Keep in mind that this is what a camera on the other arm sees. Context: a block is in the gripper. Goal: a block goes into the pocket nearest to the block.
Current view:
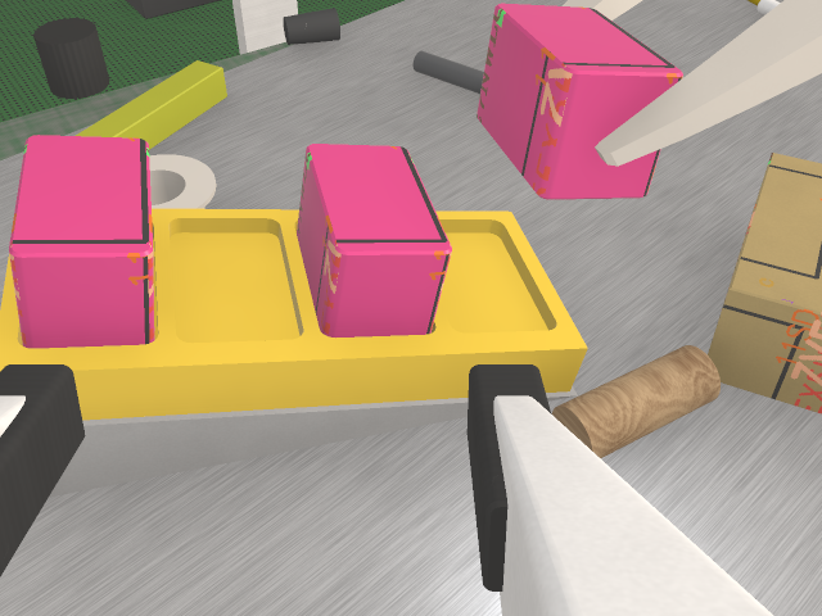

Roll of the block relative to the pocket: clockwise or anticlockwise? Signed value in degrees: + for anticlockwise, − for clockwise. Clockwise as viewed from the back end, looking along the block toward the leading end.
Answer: 0.0
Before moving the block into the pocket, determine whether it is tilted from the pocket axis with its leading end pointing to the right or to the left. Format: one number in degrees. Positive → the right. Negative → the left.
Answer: 4.5
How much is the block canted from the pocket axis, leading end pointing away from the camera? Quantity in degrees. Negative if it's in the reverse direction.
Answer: -4.5
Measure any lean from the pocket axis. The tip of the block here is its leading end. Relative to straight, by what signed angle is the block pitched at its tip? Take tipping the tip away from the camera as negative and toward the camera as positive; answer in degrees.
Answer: +4.5°
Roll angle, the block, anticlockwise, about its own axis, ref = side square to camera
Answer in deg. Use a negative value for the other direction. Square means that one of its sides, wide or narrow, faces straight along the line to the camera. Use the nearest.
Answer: 27.9
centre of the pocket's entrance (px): (479, 271)
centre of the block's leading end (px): (556, 154)
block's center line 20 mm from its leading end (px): (570, 91)
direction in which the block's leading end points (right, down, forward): [-0.12, 0.82, 0.56]
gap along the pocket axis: 0.048 m
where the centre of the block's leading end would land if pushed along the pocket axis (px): (516, 277)
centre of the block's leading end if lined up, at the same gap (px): (515, 148)
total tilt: 6.4 deg
